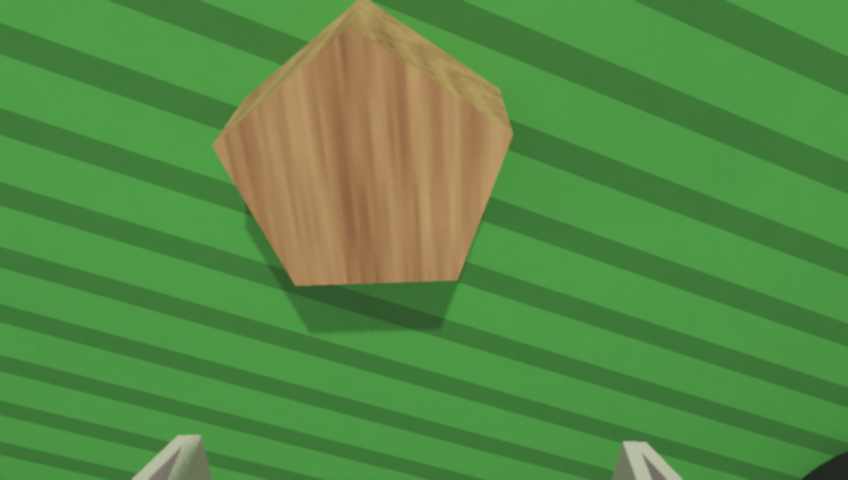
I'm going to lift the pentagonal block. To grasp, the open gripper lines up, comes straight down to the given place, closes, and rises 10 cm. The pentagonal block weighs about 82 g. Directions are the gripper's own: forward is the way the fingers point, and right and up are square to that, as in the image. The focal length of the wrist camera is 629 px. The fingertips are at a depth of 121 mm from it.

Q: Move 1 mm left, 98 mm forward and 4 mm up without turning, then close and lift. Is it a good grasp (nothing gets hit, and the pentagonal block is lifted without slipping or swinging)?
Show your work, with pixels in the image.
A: Open fingertips: (291, 199) and (535, 204)
Their height above the table: 8 mm
Way in: a finger hits the pentagonal block at (262, 219).
Answer: No.
